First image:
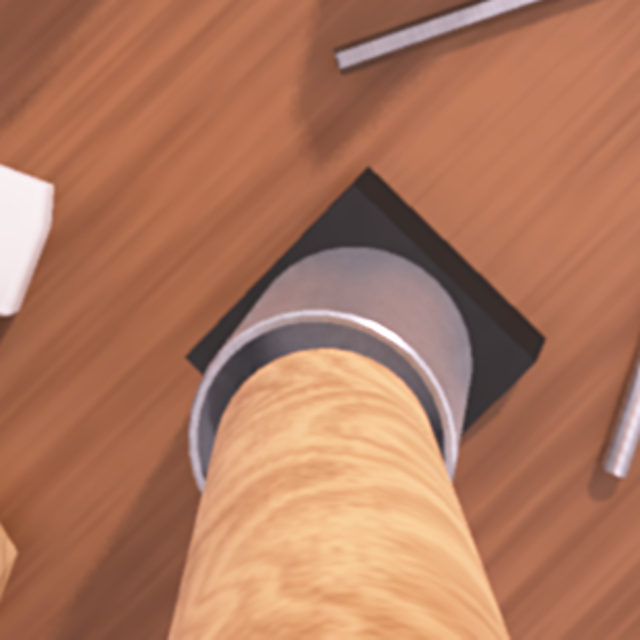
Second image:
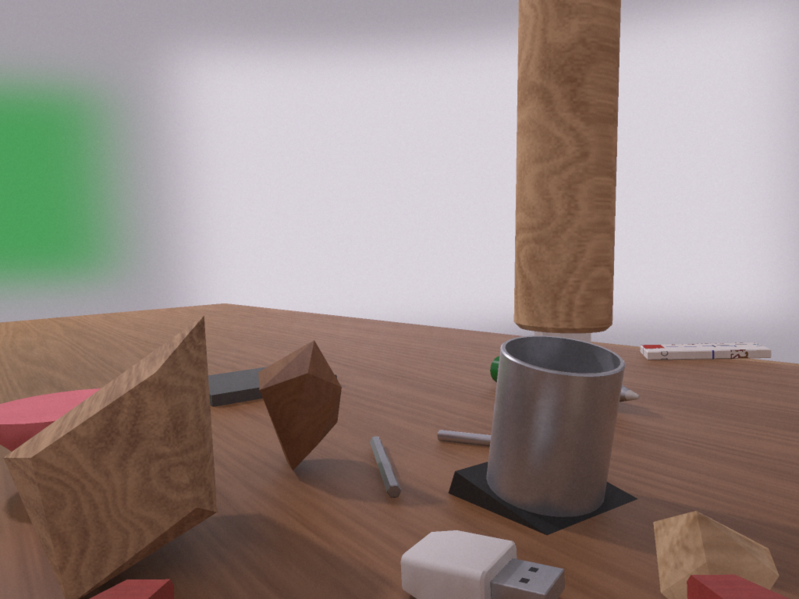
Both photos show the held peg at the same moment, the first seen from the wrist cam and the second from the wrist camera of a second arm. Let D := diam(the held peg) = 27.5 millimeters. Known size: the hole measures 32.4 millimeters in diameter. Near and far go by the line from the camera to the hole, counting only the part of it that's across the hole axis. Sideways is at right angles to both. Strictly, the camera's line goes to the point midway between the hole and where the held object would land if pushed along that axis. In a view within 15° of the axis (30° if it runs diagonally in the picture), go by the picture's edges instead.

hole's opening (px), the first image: [319, 445]
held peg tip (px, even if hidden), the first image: [324, 457]
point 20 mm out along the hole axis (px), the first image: [296, 498]
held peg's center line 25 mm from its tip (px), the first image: [327, 509]
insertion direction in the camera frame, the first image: [0.16, -0.06, 0.98]
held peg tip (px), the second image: [562, 328]
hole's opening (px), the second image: [561, 353]
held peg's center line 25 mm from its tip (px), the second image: [564, 240]
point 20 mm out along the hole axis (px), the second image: [570, 285]
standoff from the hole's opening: 7 mm
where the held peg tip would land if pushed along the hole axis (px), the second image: [559, 351]
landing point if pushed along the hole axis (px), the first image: [331, 440]
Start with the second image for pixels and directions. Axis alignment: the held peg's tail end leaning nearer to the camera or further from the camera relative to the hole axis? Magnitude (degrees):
further, 8°
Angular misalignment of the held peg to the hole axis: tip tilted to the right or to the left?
right
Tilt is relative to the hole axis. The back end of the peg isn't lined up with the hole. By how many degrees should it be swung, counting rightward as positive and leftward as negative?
+6°
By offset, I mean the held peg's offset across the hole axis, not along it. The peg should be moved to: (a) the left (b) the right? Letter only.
b
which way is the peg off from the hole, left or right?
left
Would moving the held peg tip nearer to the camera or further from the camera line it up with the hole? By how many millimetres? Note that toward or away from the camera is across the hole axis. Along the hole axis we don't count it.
nearer, 2 mm
